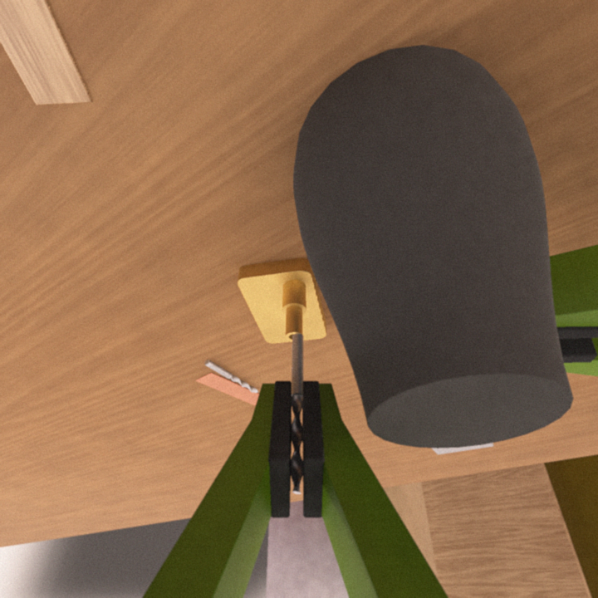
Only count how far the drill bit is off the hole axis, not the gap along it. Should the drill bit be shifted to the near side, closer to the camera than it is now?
No
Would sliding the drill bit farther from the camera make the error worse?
No
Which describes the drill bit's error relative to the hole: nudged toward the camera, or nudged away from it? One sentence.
It's nudged toward the camera.
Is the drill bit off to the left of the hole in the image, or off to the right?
It's off to the right.
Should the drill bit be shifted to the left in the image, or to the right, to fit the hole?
It should be shifted to the left.
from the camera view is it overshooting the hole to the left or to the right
to the right
